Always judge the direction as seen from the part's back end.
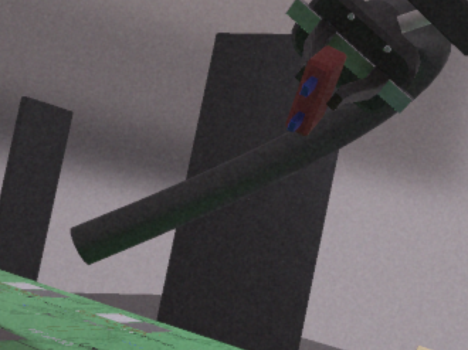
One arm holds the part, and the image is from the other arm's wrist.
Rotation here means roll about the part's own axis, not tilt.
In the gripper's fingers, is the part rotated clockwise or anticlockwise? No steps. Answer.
Clockwise

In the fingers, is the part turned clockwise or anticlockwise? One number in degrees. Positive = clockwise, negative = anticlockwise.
+16.7
